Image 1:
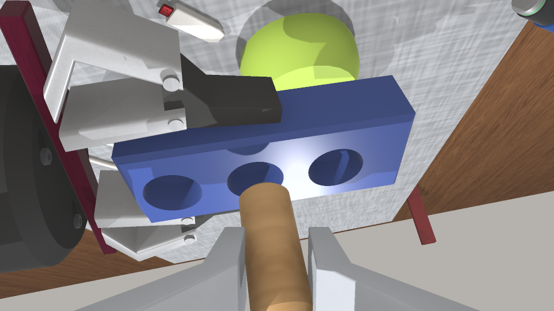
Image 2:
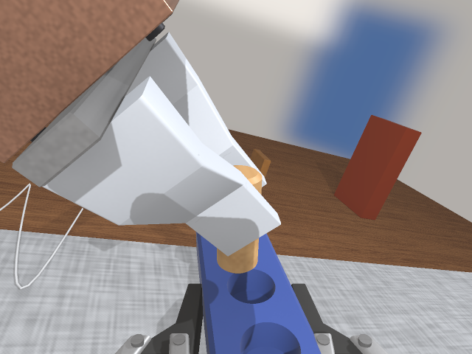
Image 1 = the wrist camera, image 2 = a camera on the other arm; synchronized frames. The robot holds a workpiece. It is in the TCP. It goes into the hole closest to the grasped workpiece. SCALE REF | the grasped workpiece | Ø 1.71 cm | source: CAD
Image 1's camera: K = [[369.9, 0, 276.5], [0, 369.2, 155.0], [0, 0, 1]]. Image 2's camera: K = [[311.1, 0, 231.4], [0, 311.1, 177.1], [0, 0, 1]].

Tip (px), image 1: (263, 195)
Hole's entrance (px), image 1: (255, 180)
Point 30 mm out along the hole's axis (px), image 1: (266, 254)
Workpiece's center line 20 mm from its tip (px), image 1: (272, 248)
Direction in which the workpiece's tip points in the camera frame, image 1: [-0.15, -0.73, 0.67]
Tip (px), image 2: (237, 262)
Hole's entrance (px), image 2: (251, 285)
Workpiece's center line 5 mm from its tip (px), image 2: (237, 252)
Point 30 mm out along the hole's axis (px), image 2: (253, 226)
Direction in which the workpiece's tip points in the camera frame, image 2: [-0.01, 0.91, 0.40]
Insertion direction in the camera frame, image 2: [-0.01, 0.91, 0.40]
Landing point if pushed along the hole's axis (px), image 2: (236, 283)
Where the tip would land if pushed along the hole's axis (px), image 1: (259, 169)
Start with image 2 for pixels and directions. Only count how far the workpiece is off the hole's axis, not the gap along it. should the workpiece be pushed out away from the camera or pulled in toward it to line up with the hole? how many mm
pulled in toward the camera, 0.6 mm
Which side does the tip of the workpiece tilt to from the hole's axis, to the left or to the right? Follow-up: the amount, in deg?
0.0 degrees
